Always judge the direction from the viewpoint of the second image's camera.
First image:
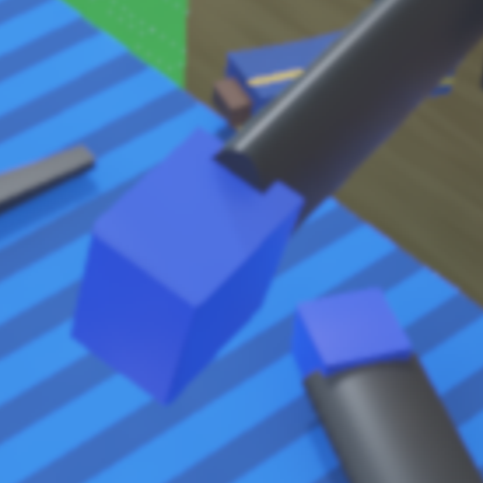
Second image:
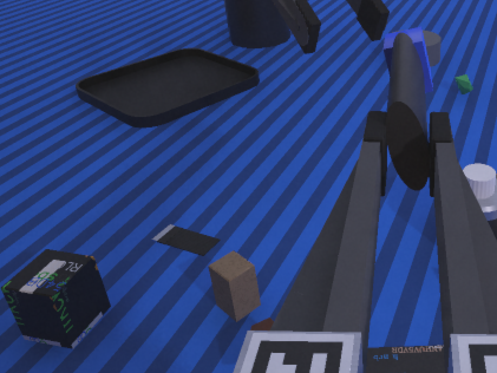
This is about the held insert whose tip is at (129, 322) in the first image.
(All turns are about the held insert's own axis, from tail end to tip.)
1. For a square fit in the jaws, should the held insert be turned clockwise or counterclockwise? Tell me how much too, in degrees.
Clockwise, 13°
